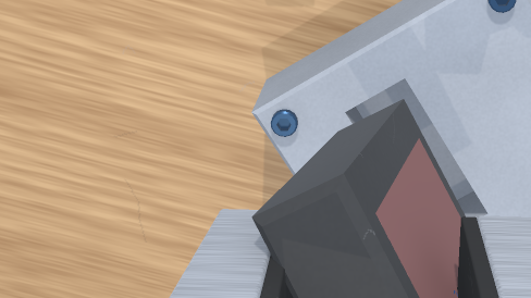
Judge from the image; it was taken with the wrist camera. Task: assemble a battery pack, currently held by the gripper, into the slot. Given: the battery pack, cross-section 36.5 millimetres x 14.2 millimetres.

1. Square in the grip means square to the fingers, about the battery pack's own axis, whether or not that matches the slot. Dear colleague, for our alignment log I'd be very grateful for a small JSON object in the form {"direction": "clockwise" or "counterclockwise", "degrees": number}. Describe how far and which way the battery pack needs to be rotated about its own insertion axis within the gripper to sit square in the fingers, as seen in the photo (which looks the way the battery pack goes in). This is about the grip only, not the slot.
{"direction": "clockwise", "degrees": 30}
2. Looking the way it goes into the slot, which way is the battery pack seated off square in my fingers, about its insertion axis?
Counterclockwise
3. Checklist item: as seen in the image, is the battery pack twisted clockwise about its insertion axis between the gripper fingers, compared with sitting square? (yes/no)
No
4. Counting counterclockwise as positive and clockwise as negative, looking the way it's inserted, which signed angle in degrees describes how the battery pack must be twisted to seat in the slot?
2°
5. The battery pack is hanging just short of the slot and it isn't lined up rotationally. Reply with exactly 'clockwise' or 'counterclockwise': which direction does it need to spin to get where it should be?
counterclockwise
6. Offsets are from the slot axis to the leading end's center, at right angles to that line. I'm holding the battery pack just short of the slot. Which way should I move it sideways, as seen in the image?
Right.
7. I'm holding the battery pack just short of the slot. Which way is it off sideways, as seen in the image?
Left.
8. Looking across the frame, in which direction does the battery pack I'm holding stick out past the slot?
To the left.
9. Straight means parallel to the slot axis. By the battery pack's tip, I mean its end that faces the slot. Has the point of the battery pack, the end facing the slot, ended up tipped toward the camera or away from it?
Away from it
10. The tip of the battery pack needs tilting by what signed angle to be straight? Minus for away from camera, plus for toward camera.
+8°
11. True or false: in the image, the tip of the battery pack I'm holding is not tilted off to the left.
True
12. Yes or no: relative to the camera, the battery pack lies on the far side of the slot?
No
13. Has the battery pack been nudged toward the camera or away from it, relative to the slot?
Toward it
